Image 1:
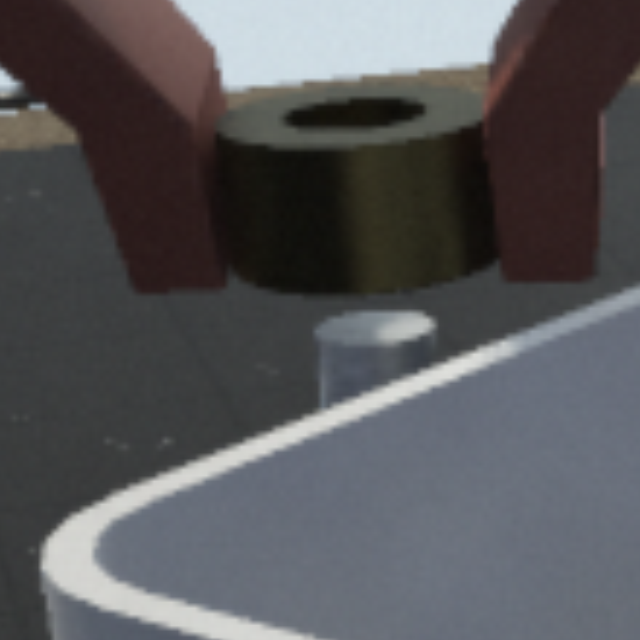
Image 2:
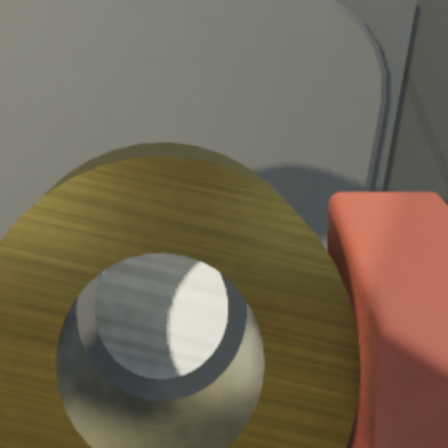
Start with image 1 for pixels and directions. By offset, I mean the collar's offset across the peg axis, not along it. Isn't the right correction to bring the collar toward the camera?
Yes
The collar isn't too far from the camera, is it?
Yes, it is.
